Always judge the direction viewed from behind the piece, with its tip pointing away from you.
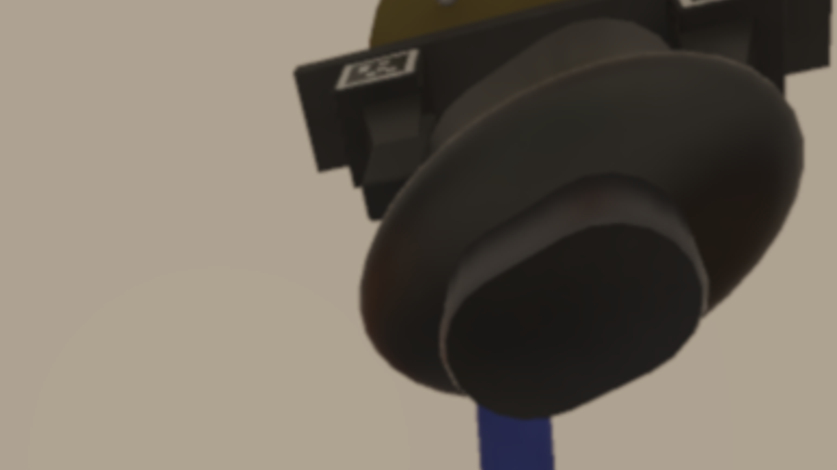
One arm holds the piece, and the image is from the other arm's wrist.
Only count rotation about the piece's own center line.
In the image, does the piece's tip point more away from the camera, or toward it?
Toward
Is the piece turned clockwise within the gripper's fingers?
Yes
